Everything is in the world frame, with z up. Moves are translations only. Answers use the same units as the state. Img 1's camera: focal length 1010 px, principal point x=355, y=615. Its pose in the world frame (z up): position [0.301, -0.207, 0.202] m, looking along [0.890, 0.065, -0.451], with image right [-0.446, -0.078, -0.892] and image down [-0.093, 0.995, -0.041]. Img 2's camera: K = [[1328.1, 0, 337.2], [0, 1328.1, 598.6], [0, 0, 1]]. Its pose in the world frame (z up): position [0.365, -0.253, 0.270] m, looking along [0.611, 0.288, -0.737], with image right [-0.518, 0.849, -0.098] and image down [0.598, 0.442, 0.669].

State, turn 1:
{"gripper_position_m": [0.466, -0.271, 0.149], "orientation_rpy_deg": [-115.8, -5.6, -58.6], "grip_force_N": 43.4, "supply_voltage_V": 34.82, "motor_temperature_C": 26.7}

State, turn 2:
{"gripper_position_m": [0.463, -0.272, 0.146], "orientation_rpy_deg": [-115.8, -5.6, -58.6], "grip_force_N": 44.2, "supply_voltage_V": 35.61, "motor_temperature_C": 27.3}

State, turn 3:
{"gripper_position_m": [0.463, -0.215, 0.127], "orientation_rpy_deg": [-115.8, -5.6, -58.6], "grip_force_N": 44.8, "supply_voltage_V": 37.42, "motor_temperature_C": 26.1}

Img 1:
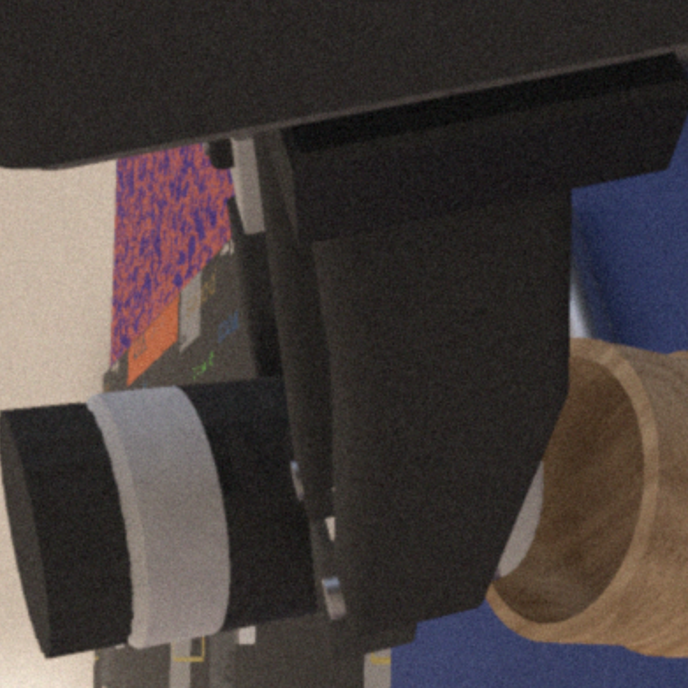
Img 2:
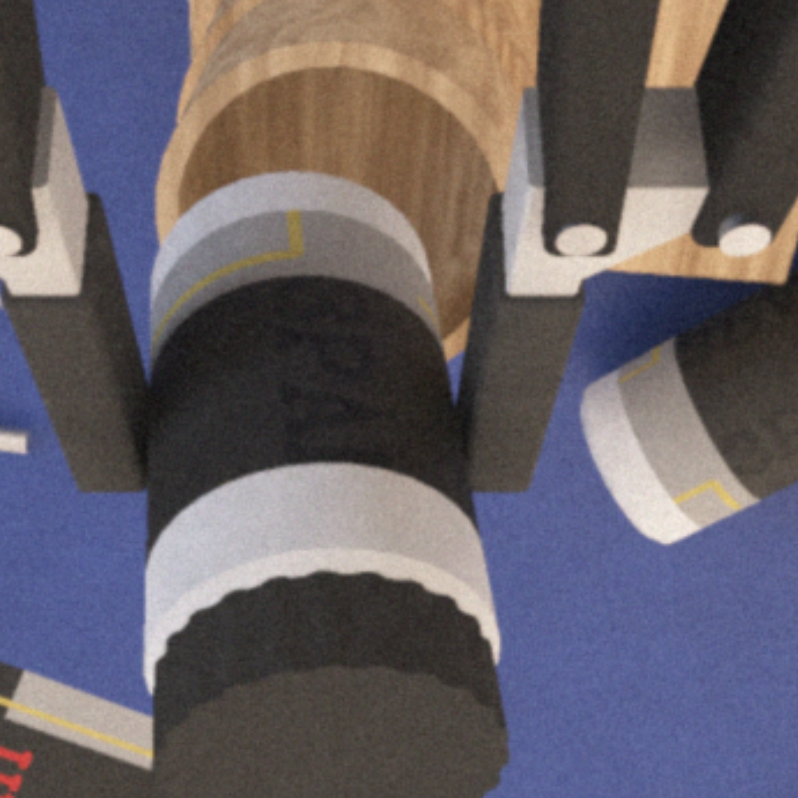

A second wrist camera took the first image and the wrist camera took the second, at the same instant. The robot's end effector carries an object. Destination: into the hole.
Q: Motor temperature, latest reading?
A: 26.1 C

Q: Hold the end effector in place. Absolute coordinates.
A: [0.463, -0.215, 0.127]

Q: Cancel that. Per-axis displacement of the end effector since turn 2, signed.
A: [0.000, 0.057, -0.019]

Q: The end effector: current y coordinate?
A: -0.215

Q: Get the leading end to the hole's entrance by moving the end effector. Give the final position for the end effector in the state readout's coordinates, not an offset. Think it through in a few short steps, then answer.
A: Now at [0.463, -0.215, 0.127]
Move by [-0.006, 0.003, -0.010]
x: 0.463 - 0.006 = 0.457
y: -0.215 + 0.003 = -0.212
z: 0.127 - 0.010 = 0.117
Final answer: [0.457, -0.212, 0.117]
